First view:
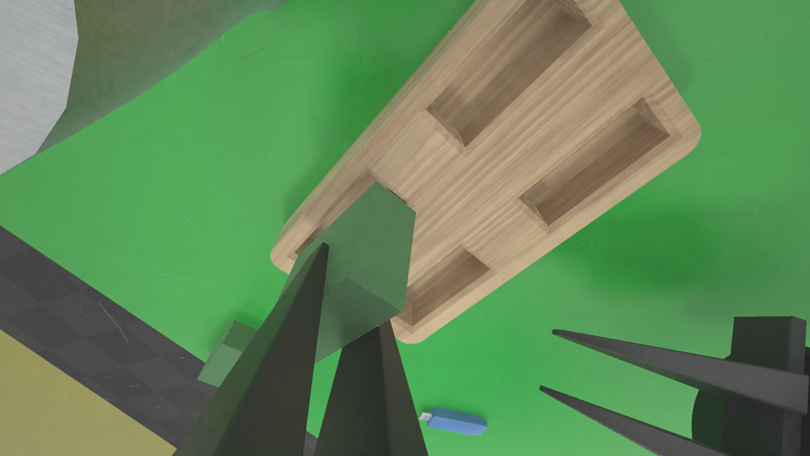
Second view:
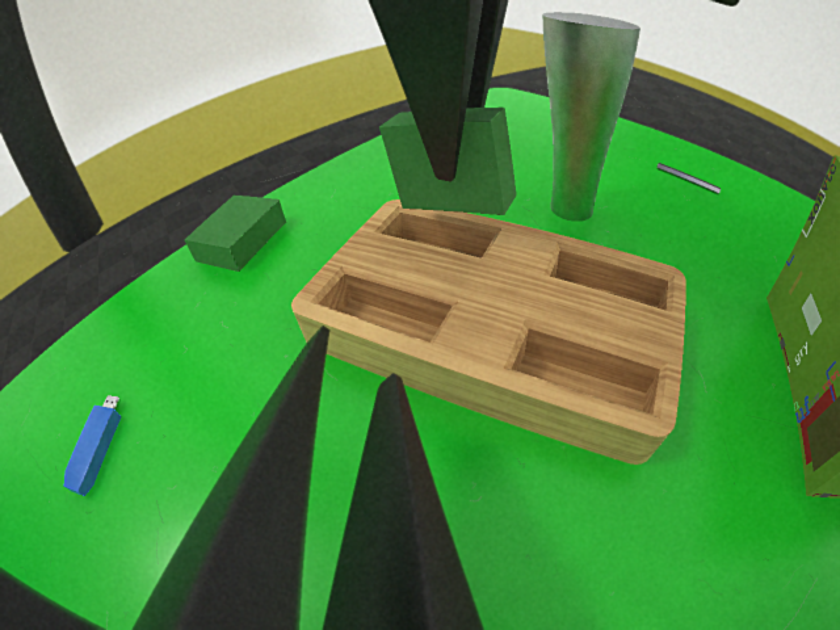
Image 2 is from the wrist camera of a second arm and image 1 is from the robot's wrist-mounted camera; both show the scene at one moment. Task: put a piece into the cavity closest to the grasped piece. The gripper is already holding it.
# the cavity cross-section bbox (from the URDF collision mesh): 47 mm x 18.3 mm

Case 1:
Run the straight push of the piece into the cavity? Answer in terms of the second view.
No. Tilt the piece's back end 8° right and 4° toward the camera, pivoting on its leading end. Move the piece 9.4 mm left and 1.7 mm away from the camera. Then guide it straight in.
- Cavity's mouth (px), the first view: (347, 231)
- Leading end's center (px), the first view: (352, 234)
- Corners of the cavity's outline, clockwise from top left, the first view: (367, 174), (407, 205), (330, 279), (292, 255)
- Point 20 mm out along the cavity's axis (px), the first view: (339, 265)
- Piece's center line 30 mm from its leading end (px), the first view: (329, 308)
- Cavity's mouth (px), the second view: (437, 229)
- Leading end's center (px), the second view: (458, 202)
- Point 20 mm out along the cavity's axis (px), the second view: (434, 189)
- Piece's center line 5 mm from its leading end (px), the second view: (456, 191)
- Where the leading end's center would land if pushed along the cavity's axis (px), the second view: (459, 230)
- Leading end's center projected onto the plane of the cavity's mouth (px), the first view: (357, 212)
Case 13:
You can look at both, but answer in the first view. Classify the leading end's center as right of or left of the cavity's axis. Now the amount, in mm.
Right, 2.0 mm
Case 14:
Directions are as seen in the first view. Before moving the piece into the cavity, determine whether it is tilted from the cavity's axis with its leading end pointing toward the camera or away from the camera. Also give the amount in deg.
Toward, 8°
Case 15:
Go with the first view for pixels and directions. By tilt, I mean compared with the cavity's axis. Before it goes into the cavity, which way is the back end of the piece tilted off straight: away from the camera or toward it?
The back end is tilted 8° away from the camera.
